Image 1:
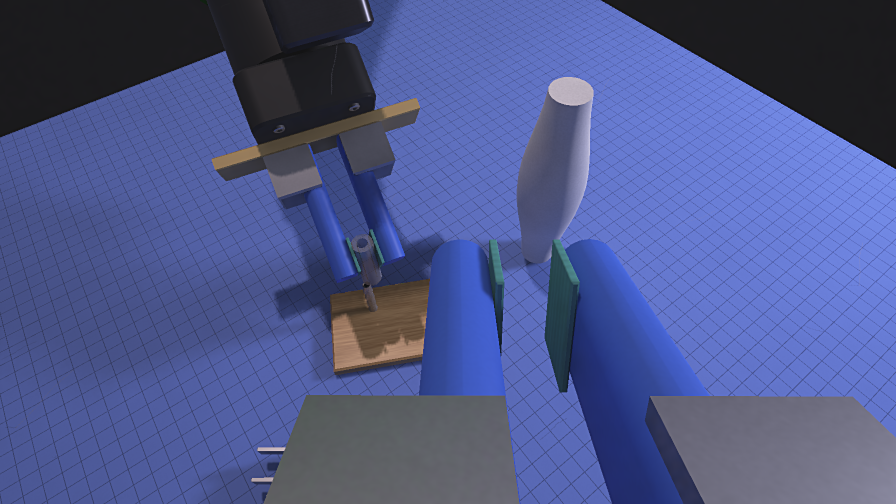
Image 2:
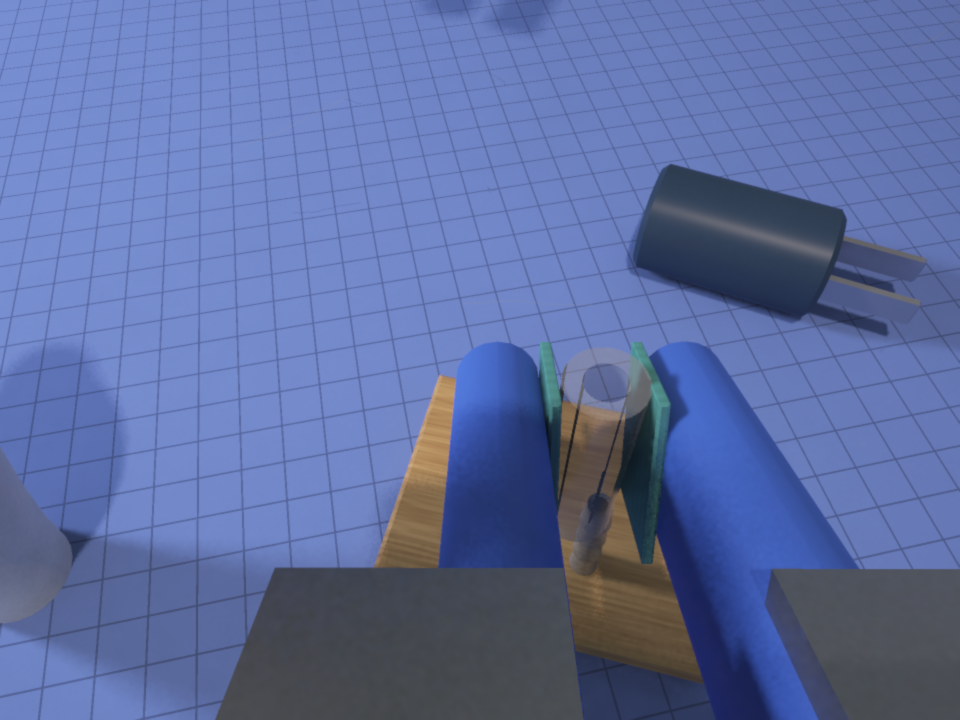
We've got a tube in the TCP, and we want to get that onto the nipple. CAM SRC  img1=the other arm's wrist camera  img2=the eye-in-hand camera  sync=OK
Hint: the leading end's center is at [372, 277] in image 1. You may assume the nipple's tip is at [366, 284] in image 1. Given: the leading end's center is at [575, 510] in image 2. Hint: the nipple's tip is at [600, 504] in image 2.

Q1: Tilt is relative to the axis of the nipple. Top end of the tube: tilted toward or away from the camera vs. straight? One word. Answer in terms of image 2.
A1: away
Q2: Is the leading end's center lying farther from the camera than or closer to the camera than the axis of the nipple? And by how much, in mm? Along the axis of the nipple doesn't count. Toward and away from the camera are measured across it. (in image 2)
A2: 3 mm closer
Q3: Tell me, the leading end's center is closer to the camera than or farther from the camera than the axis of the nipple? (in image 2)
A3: closer
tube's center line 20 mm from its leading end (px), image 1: [365, 256]
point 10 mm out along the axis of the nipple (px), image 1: [363, 274]
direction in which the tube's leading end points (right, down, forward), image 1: [0.02, 0.53, 0.85]
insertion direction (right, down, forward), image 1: [0.02, 0.57, 0.82]
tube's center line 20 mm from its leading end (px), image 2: [593, 438]
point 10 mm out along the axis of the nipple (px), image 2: [609, 474]
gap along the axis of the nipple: 2 mm
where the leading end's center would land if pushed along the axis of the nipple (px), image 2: [573, 516]
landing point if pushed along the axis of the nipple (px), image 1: [372, 279]
